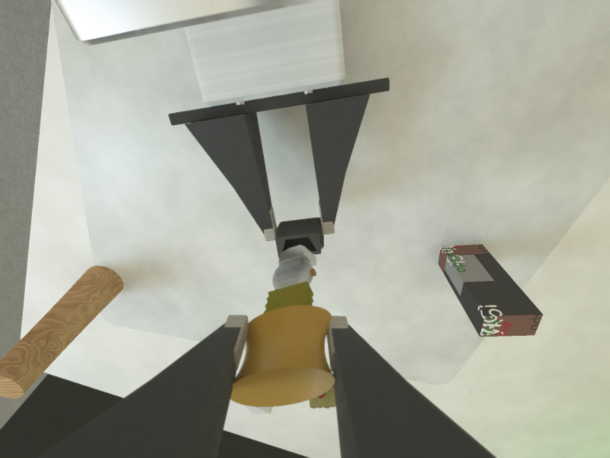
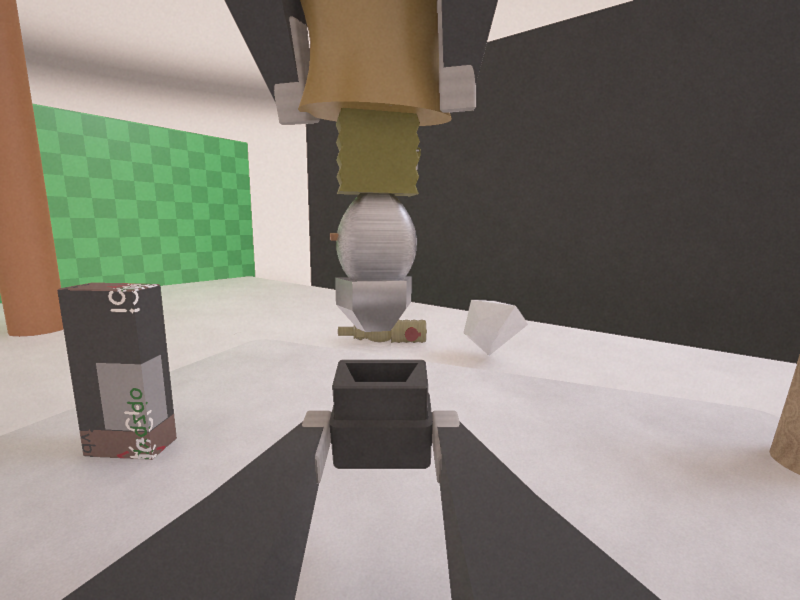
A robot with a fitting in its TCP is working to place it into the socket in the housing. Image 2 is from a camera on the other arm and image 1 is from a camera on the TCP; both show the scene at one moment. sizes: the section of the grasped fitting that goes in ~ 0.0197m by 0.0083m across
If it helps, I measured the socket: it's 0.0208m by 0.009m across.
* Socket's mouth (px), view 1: [298, 245]
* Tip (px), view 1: [296, 249]
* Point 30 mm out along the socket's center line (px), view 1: [292, 267]
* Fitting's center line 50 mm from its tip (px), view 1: [287, 324]
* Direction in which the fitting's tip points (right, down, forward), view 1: [0.04, -0.51, 0.86]
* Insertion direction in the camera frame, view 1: [0.06, -0.30, 0.95]
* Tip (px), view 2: [376, 329]
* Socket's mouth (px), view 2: [381, 372]
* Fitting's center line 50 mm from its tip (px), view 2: [377, 117]
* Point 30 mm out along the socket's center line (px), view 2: [378, 268]
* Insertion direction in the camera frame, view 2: [0.00, 0.92, 0.40]
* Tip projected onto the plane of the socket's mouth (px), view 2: [378, 379]
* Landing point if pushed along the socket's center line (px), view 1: [298, 240]
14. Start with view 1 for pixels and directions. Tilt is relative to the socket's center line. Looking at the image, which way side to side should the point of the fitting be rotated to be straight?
Right
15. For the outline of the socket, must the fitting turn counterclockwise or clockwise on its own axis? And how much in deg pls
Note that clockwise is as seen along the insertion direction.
Clockwise, 13°
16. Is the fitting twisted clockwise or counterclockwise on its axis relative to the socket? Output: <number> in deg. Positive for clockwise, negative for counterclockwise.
-13
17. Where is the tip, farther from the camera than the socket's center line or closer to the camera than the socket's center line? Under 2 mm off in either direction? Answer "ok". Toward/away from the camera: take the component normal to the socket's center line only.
Closer
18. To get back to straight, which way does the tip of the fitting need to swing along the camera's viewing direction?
Away from the camera
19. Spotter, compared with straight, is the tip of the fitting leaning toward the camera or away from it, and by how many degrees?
Toward the camera, 13°
